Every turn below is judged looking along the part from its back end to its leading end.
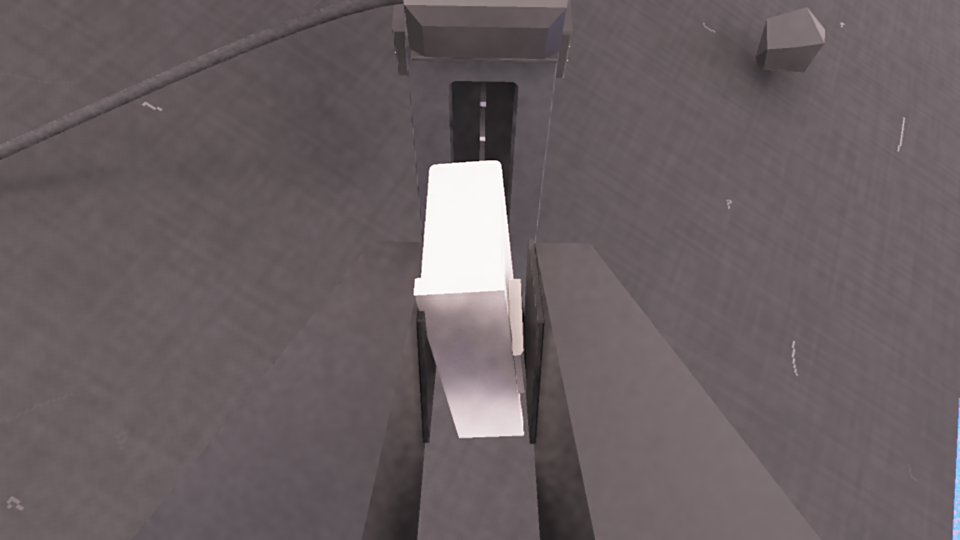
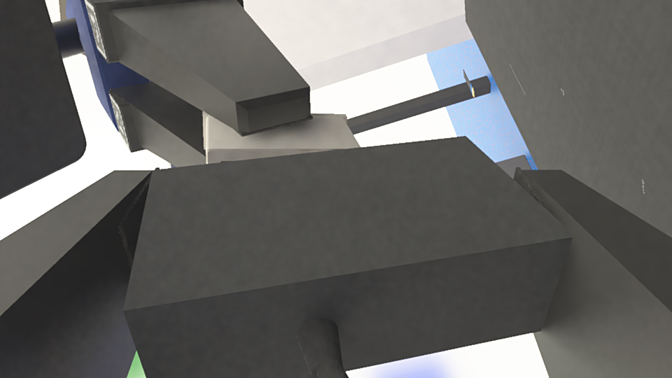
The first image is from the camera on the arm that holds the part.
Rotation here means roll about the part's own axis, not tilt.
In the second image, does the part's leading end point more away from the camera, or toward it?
Toward
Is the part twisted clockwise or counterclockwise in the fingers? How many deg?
Counterclockwise, 6.3°
